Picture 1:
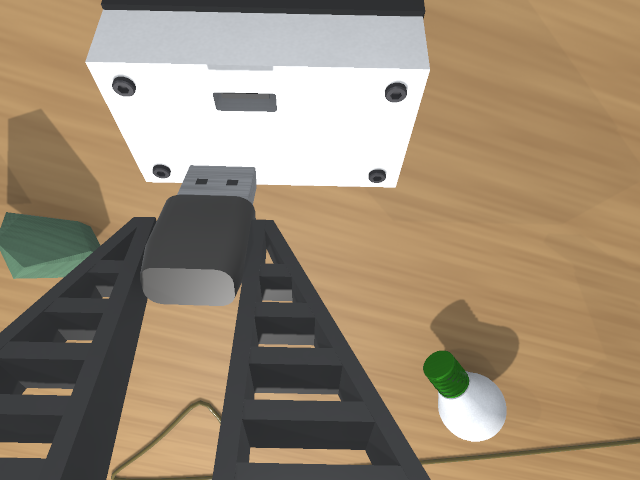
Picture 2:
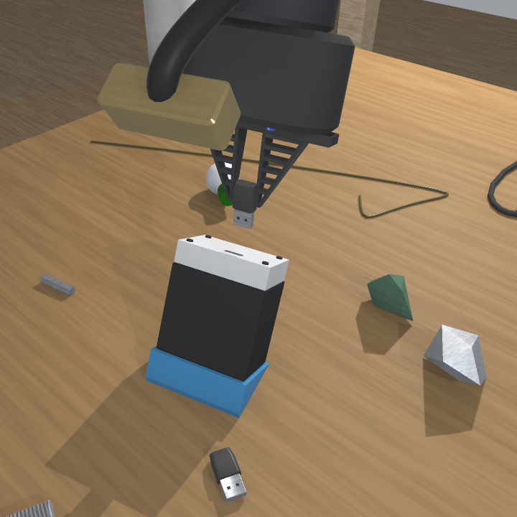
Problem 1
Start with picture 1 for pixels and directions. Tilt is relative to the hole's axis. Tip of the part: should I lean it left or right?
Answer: Left.
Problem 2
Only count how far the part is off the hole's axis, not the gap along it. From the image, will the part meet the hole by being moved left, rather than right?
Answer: No
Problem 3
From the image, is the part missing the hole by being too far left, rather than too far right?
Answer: Yes
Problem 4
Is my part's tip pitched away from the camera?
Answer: Yes.
